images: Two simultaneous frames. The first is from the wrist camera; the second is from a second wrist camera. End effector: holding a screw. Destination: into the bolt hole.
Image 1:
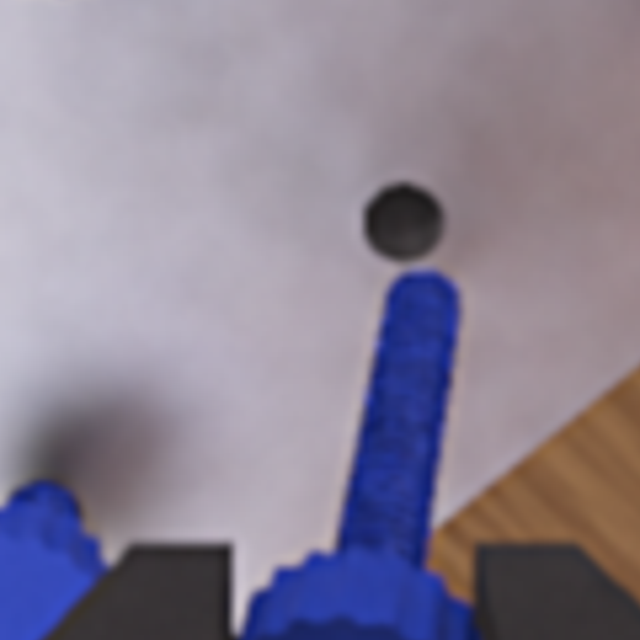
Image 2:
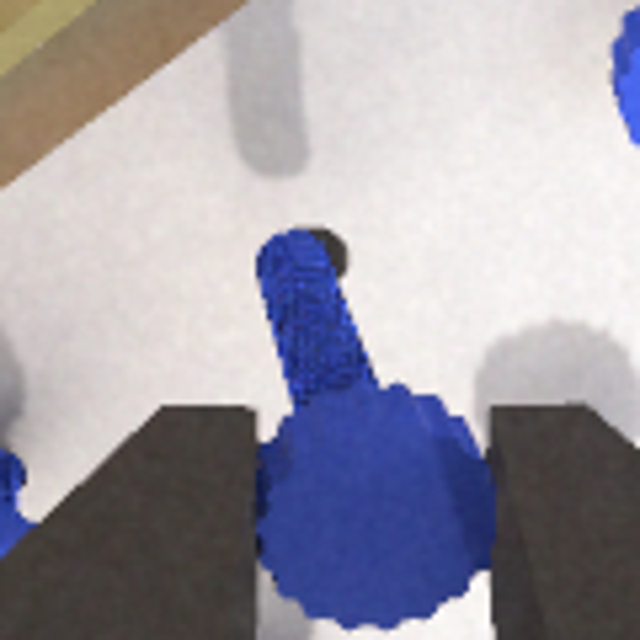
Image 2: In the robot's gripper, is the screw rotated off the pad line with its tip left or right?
left
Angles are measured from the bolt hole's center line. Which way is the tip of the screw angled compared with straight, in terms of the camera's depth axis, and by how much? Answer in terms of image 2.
Away from the camera, 12°
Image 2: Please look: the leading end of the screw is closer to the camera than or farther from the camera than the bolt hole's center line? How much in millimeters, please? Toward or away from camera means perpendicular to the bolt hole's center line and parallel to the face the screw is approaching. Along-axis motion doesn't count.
closer, 3.2 mm
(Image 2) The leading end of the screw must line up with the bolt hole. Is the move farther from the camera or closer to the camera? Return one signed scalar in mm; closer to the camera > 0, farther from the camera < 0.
-3.2
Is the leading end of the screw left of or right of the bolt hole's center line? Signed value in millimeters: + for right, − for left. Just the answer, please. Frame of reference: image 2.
-1.2
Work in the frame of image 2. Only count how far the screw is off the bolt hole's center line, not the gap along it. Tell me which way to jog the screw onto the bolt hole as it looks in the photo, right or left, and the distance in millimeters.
Right, 1.2 millimeters
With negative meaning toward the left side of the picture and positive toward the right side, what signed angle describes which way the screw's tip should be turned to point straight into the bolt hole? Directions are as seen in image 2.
+8°
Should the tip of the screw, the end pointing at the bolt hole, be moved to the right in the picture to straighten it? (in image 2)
Yes
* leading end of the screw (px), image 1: (424, 300)
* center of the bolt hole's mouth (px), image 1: (403, 223)
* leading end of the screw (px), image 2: (291, 263)
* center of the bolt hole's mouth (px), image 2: (309, 258)
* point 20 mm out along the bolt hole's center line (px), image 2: (304, 446)
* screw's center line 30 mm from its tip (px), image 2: (366, 486)
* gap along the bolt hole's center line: 5.2 mm
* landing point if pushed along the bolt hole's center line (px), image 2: (293, 219)
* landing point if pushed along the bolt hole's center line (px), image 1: (419, 270)
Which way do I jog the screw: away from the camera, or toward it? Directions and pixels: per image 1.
toward
